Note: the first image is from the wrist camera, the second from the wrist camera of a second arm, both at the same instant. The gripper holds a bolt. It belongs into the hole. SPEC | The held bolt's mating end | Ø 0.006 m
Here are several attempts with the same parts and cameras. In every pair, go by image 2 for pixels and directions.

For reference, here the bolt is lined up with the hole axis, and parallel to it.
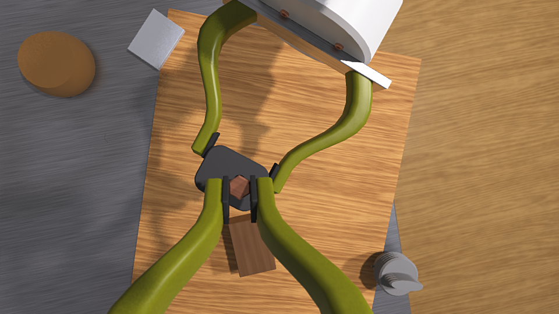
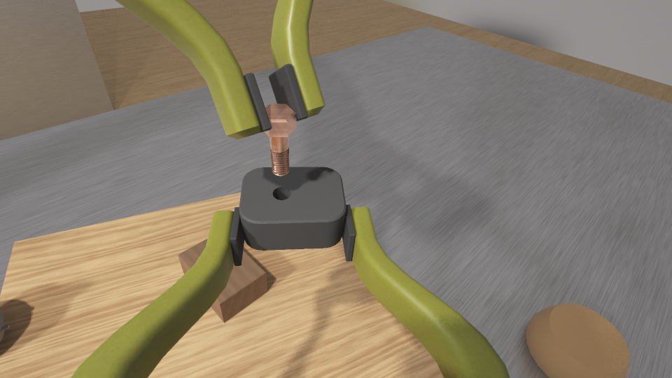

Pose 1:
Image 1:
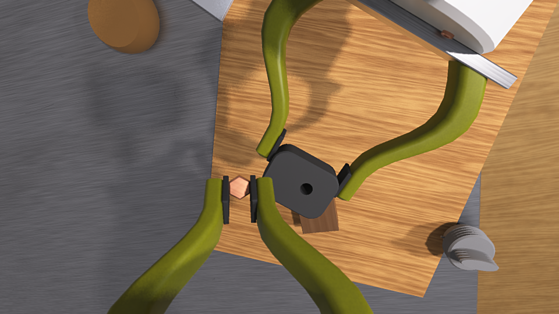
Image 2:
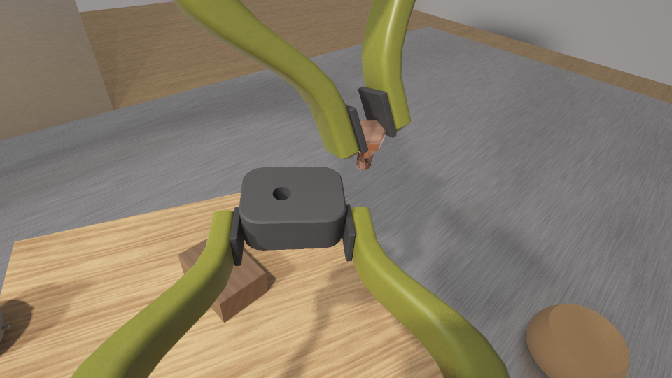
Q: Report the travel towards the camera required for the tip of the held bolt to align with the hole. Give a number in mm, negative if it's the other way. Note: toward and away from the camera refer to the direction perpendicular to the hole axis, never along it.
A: 17.6

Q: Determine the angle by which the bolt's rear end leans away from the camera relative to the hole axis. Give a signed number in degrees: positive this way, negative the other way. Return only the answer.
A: -20
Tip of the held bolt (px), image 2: x=363, y=164
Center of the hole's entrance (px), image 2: x=281, y=193
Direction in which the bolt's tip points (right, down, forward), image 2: [-0.04, 0.41, 0.91]
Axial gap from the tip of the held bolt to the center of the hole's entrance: 1.5 mm

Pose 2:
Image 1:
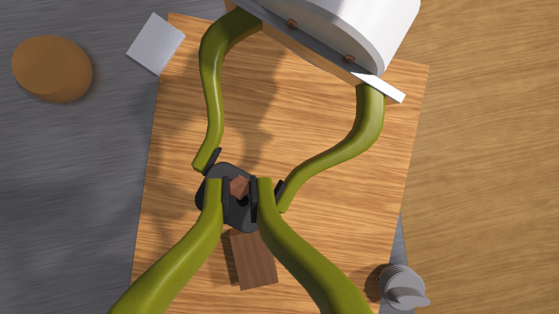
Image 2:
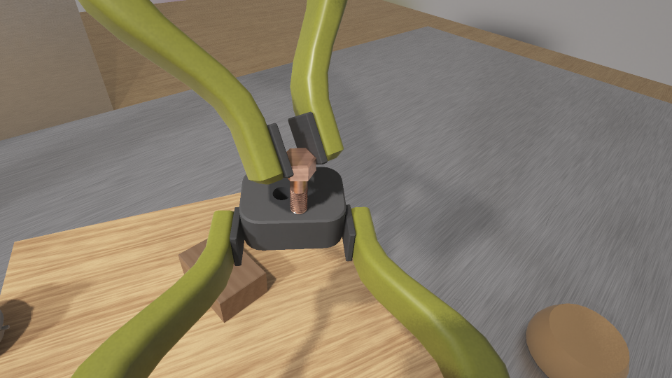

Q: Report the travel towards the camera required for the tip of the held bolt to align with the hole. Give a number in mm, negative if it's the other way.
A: -7.5

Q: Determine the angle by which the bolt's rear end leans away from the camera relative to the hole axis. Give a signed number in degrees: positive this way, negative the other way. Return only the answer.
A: 0
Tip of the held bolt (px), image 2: x=298, y=208
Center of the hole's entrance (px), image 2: x=281, y=193
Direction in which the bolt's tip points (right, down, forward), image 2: [-0.07, 0.70, 0.71]
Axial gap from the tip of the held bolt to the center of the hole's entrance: 0.1 mm

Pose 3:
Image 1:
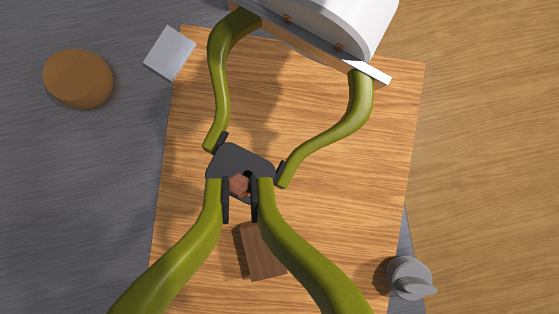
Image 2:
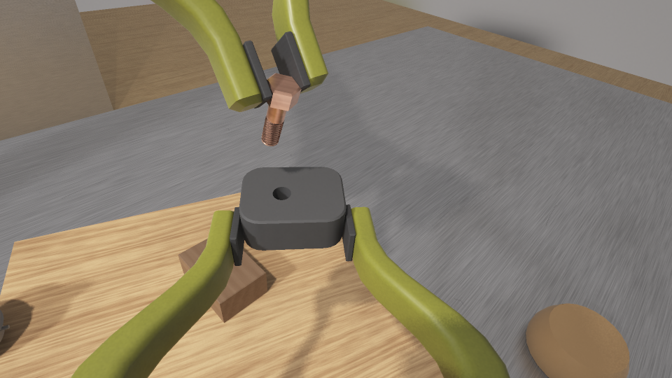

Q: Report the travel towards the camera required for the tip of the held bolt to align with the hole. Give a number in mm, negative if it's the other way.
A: 7.2

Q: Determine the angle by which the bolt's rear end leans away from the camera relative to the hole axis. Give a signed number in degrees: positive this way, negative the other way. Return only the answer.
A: -7
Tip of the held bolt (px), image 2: x=269, y=140
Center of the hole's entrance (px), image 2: x=281, y=193
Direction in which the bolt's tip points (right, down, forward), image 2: [-0.31, 0.60, 0.74]
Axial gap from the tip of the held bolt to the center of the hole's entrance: 18.7 mm

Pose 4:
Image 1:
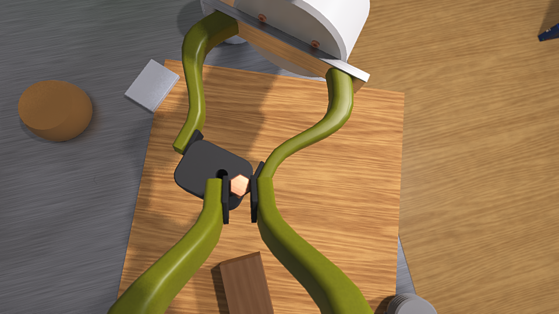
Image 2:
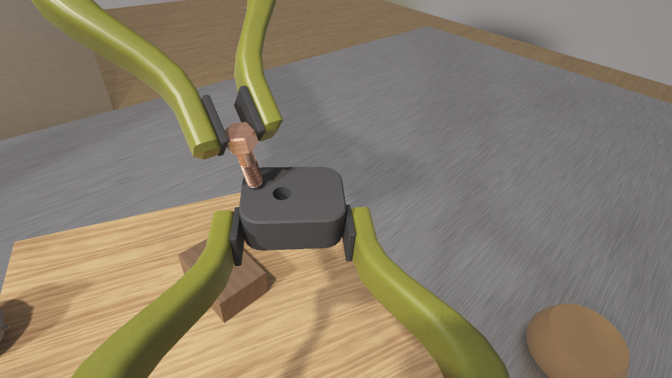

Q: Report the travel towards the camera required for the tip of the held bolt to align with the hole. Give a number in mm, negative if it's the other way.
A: 5.0
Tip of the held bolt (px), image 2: x=254, y=182
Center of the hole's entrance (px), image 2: x=281, y=193
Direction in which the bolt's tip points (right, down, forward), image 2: [0.07, 0.69, 0.72]
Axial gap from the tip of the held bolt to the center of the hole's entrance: 1.7 mm
